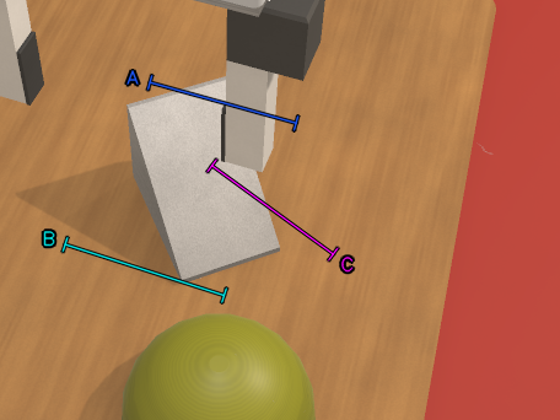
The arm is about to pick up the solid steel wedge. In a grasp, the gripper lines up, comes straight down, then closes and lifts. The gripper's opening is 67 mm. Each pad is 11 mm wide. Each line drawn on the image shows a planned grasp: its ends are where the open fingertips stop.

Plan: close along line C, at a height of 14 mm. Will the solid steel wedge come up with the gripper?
No.
